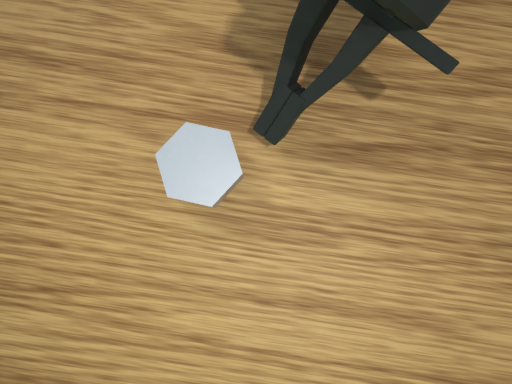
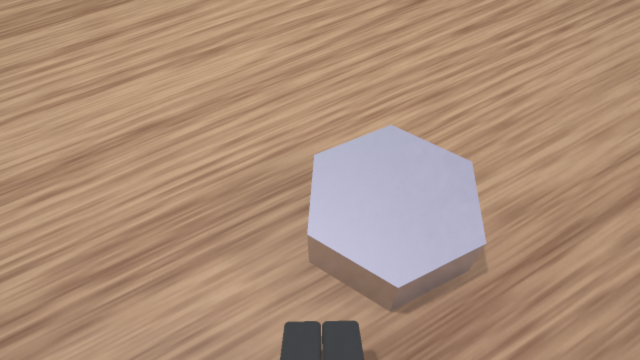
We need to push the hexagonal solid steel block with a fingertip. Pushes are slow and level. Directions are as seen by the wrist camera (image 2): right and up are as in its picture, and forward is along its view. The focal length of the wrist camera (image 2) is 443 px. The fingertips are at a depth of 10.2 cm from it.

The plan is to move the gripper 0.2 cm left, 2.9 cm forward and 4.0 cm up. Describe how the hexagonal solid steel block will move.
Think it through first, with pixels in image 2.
The push goes from [322, 359] to [315, 184].
In image 2, it goes mostly up.
The center of mass is at [390, 211]. Projected to the push's height, it's at [392, 204].
The push's line passes left of the center of mass.
Pushing up, left of the center of mass, turns it clockwise.
Answer: It slides, and turns clockwise by about 40° (seen from above).
